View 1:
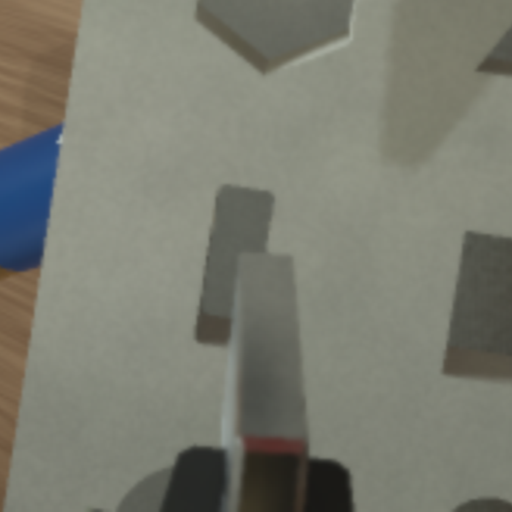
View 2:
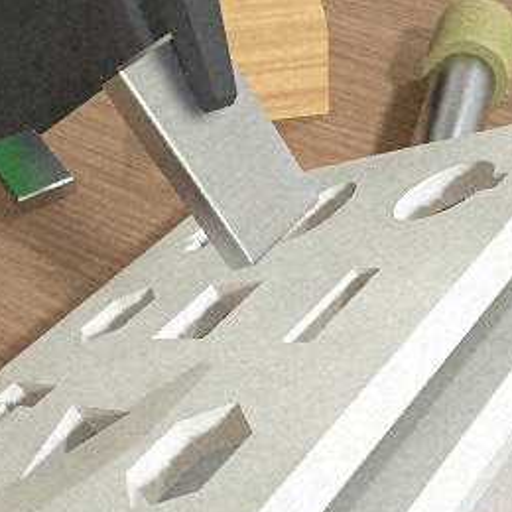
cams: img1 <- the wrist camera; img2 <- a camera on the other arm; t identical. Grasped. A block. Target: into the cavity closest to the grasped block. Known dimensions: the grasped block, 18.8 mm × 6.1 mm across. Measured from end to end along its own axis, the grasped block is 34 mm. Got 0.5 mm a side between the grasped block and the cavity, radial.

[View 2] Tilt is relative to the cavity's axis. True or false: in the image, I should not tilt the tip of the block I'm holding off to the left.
False
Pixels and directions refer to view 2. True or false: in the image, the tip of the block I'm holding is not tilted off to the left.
True
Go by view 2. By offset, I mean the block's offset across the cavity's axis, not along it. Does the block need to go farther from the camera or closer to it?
Closer to the camera, by 3.4 mm.
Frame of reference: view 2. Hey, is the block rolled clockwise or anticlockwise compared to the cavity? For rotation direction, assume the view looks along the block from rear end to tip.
anticlockwise
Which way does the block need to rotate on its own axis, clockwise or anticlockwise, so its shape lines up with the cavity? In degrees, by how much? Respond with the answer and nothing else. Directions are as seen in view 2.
3 degrees clockwise
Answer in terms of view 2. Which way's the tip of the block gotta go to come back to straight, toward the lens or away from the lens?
Away
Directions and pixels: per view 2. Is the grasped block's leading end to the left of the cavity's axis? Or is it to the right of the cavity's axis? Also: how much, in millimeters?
1.9 mm left
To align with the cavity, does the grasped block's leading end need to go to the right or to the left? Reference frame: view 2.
right
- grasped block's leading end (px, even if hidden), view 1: (258, 335)
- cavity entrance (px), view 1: (234, 267)
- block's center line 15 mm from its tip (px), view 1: (259, 417)
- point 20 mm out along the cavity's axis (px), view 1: (216, 359)
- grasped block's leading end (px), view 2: (278, 235)
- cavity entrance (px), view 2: (332, 304)
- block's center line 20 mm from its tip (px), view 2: (205, 127)
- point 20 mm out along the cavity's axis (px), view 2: (270, 198)
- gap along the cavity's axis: 13.3 mm
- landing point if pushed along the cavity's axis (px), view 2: (317, 303)
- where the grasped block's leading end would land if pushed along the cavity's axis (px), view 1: (265, 276)
